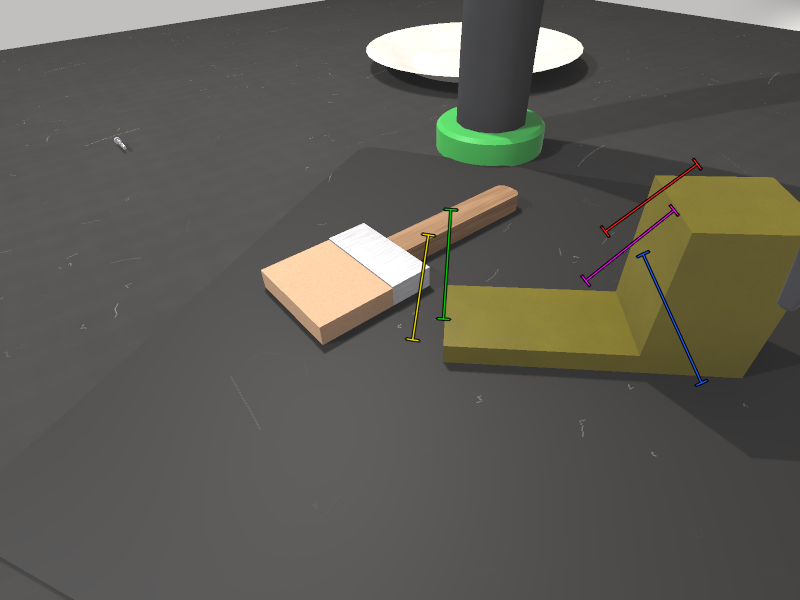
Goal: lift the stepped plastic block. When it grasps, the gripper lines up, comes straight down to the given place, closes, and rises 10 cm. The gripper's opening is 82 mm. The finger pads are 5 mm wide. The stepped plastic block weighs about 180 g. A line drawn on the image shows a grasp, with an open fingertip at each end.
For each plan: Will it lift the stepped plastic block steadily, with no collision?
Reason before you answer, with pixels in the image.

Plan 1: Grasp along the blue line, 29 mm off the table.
Open fingertips: [701, 382] and [643, 254]
Way in: clear.
The fingers overlap it by 46 mm from their tips.
Width at the pads: 44 mm
Once gripped, the pads press on it head-on.
Weight: about 180 g
Center of mass: [660, 290], 1 mm horizontally from the middle of where it's gripped
The pads can hold that.
Answer: Yes.
